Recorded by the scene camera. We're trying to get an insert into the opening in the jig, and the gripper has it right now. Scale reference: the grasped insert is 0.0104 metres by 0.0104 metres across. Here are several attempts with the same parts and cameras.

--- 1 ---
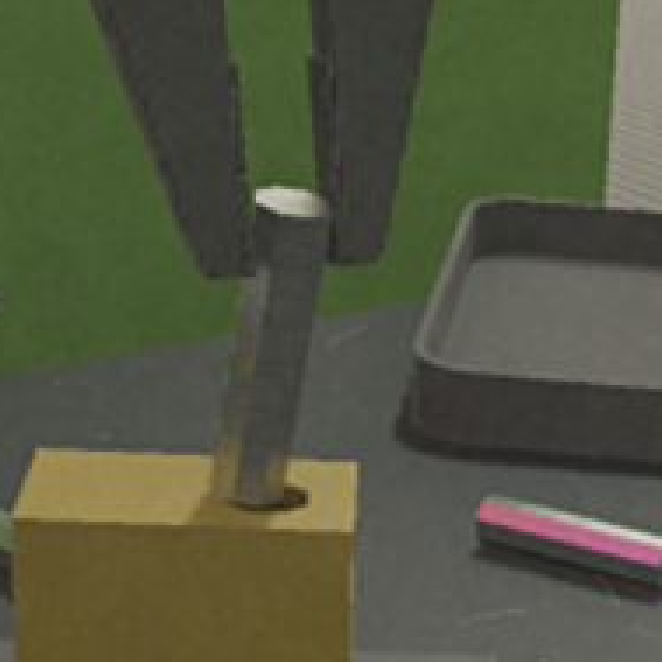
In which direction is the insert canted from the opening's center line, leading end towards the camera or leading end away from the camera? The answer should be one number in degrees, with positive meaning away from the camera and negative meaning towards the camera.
3
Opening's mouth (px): (267, 496)

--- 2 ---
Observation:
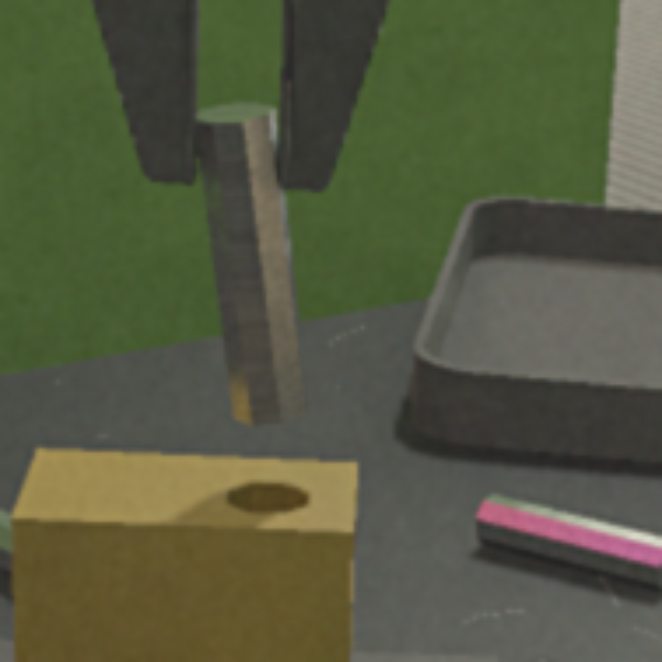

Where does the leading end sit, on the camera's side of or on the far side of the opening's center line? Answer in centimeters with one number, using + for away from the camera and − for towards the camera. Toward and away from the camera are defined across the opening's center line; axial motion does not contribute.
0.64
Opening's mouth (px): (267, 496)

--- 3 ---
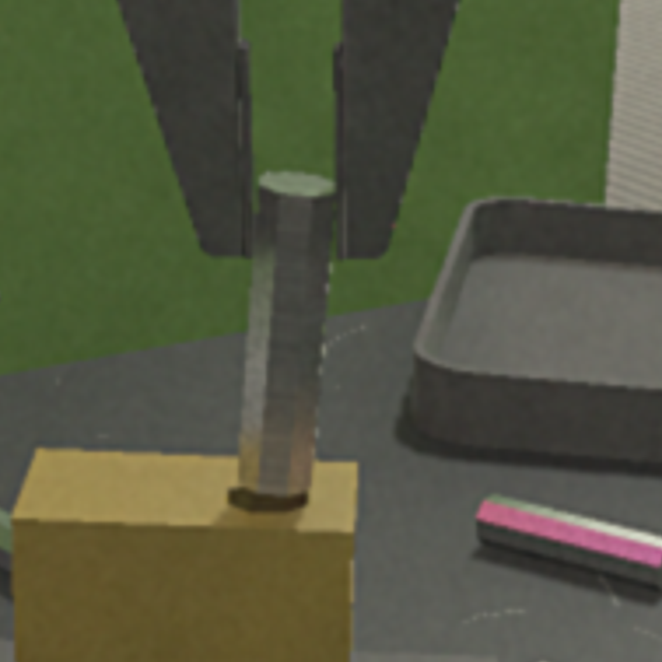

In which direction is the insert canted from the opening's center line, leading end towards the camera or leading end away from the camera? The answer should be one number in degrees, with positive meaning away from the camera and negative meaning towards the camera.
1

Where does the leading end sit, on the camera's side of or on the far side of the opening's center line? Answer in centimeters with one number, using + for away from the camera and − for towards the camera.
-0.18
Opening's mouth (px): (267, 496)

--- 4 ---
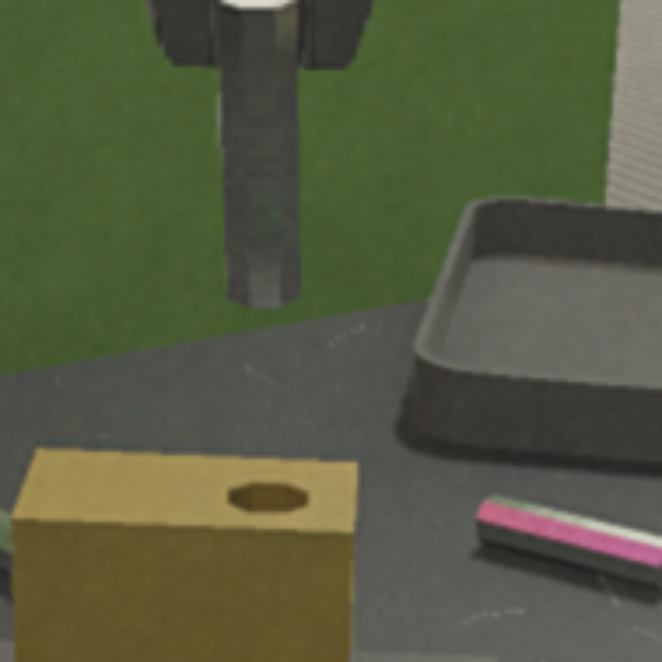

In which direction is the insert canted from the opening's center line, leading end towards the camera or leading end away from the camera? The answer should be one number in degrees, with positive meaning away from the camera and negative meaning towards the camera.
10

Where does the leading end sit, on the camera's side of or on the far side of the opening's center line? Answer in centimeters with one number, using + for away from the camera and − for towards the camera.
0.59
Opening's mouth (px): (267, 496)

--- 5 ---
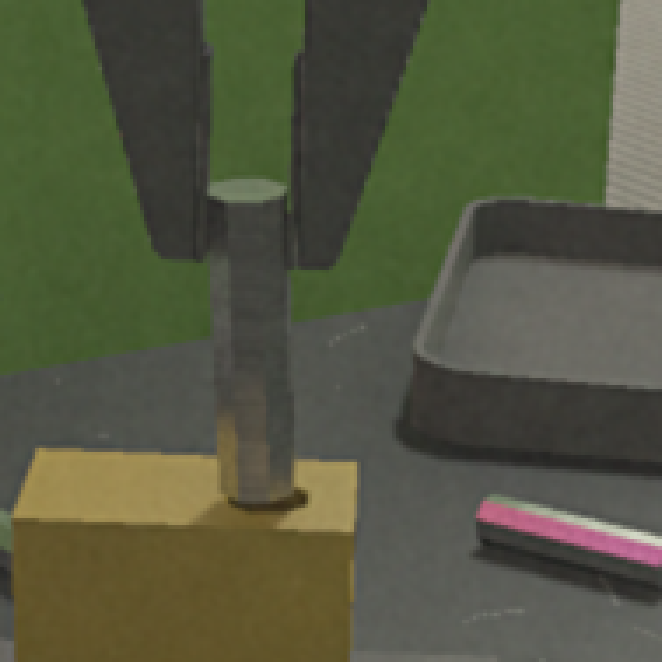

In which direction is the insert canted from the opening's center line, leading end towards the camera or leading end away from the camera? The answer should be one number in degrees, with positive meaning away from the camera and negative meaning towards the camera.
1

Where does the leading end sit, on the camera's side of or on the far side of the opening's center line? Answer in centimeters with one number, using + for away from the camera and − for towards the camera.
-0.25
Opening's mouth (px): (267, 496)
